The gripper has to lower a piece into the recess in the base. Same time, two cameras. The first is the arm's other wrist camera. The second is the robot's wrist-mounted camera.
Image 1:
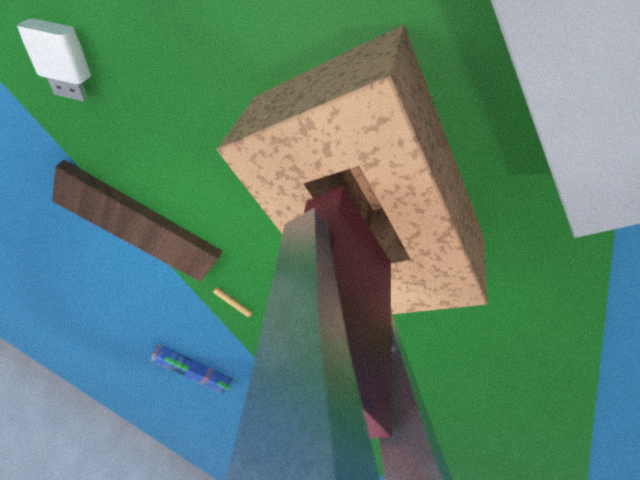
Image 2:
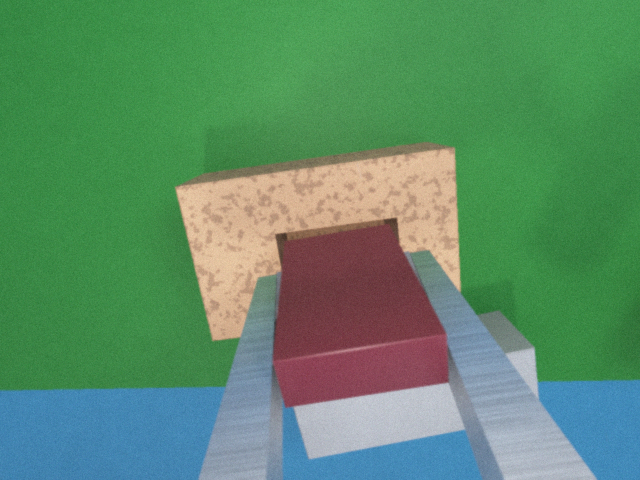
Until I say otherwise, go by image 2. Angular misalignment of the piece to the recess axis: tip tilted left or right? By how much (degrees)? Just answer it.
0 degrees

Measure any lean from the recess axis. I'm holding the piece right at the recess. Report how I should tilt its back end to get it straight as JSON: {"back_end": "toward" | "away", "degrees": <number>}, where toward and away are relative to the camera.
{"back_end": "toward", "degrees": 8}

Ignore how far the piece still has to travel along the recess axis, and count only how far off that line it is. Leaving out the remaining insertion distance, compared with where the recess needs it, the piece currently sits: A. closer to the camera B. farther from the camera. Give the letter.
A

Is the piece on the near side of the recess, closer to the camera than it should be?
Yes

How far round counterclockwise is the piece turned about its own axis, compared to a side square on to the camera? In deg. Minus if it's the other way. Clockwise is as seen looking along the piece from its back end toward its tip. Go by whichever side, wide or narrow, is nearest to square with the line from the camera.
-2

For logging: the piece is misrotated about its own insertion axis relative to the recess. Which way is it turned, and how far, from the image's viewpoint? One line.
counterclockwise 2 degrees
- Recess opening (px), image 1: (359, 223)
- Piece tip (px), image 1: (351, 232)
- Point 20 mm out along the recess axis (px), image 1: (349, 266)
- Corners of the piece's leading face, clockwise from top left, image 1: (306, 200), (342, 185), (391, 261), (357, 271)
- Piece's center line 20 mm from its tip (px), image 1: (346, 274)
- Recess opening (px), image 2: (339, 253)
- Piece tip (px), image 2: (339, 249)
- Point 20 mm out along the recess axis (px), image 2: (342, 273)
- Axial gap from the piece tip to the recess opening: 4 mm
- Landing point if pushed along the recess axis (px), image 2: (338, 246)
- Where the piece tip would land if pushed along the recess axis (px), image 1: (352, 225)

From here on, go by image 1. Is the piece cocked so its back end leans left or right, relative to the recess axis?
Right

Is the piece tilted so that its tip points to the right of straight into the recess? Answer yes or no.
no
